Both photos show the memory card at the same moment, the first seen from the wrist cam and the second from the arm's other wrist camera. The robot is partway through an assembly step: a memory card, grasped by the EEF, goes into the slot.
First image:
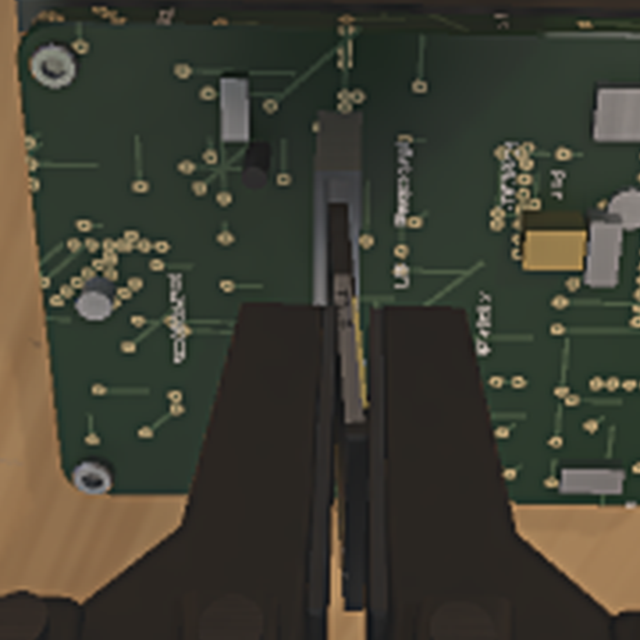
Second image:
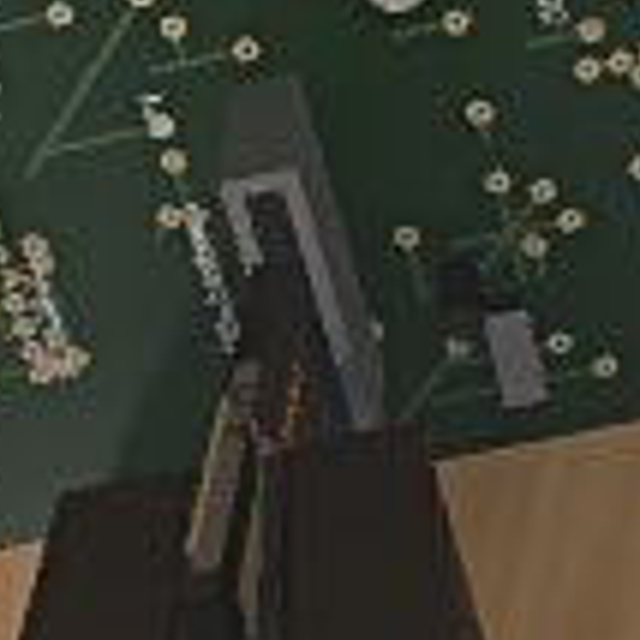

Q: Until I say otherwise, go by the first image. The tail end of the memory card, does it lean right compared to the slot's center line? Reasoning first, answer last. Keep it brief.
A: Leading end at (336, 282)
30 mm back along its center line: (354, 509)
If it were straight, that would be at (328, 495)
The difference has a component of 27.3 px right
At about 10.64 px/mm, that's 27.3 / 10.64 = 2.6 mm
Its tail end leans asin(2.6 / 30) = 5° that way, so its leading end points left
Final answer: Yes
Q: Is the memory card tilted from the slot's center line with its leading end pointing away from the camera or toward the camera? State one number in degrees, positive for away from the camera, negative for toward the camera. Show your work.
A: If it were straight, the memory card would be seen about 39° from end-on
It's seen about 43° from end-on
Its tail end leans 43 - 39 = 4° away from the camera, so its leading end points toward the camera
Final answer: -4
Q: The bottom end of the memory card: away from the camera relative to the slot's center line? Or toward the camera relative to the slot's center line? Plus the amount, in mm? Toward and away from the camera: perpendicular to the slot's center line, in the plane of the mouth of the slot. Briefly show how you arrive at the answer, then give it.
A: The first image: leading end at (336, 282), slot at (336, 264)
The second image: leading end at (310, 404), slot at (306, 333)
Let g be the gap along the axis, d the offset away from the first image's camera, and s the offset to the right in the first image
s ≈ 0.1 mm
In the first image it looks 2.0 mm out along the axis: 0.62 g + 0.78 d = 2.0
In the second image it looks 4.9 mm out along the axis: 0.6 g - 0.78 d + 0.18 s = 4.9
Solving: g = 5.6 mm, d = -1.9 mm
Final answer: 1.9 mm toward
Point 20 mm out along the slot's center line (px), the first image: (331, 385)
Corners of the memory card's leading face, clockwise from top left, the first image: (328, 202), (347, 201), (344, 356), (327, 357)
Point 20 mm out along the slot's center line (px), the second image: (305, 531)
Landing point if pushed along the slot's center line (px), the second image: (310, 354)
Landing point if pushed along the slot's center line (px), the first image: (338, 252)
